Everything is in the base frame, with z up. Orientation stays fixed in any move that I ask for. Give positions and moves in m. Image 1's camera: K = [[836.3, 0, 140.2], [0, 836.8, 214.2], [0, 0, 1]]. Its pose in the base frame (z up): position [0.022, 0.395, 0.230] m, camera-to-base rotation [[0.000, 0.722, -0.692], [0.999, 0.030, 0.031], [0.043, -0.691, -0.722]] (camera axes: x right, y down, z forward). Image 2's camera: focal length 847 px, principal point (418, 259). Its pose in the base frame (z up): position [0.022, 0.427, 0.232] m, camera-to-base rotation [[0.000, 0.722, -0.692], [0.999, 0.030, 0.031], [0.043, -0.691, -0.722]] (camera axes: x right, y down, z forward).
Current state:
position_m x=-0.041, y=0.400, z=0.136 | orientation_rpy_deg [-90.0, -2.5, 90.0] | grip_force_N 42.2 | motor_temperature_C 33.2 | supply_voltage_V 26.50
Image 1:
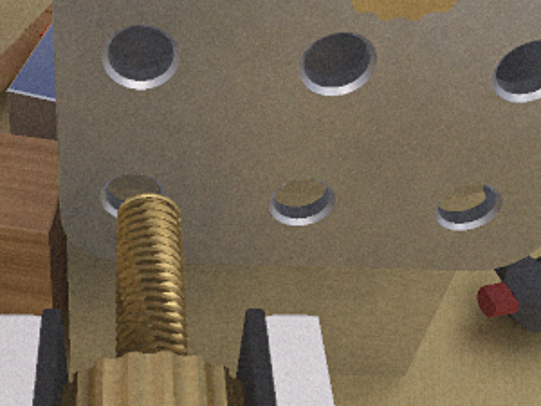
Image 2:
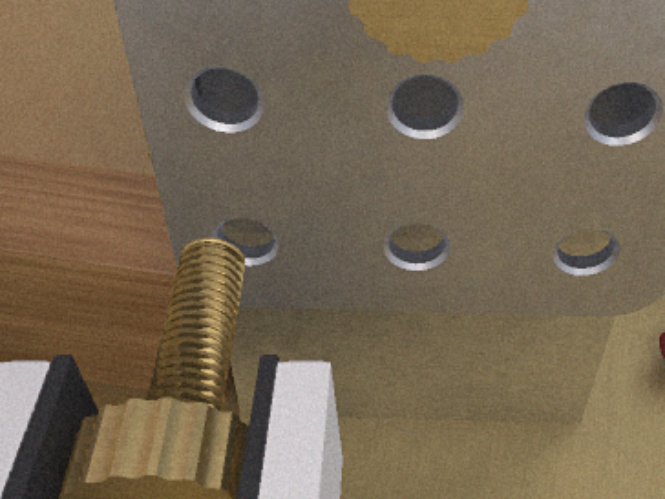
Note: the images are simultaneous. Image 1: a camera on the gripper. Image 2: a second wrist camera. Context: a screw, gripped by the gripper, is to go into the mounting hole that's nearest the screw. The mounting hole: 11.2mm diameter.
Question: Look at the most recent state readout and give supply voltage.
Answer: 26.50 V
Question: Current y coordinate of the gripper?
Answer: 0.400
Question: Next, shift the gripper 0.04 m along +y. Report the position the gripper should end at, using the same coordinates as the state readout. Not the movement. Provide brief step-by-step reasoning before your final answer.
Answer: Now at x=-0.041, y=0.400, z=0.136
Move by x=0.000, y=0.040, z=0.000
x: -0.041 + 0.000 = -0.041
y: 0.400 + 0.040 = 0.440
z: 0.136 + 0.000 = 0.136
So: x=-0.041, y=0.440, z=0.136
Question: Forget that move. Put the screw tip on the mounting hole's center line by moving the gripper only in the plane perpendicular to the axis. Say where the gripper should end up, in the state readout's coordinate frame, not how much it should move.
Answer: x=-0.041, y=0.398, z=0.145
